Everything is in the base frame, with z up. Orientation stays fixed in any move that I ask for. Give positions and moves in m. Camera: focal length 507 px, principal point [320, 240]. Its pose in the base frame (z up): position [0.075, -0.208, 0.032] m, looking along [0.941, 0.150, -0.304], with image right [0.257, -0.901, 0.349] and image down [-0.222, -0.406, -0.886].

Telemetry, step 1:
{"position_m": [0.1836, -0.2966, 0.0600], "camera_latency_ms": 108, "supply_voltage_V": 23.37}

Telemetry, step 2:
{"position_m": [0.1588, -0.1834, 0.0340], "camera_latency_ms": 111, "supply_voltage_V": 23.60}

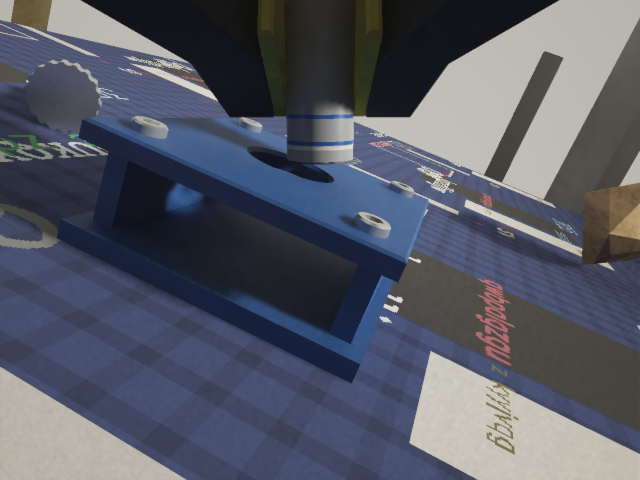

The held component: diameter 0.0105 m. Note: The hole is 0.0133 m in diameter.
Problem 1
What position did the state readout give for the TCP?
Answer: [0.1588, -0.1834, 0.0340]
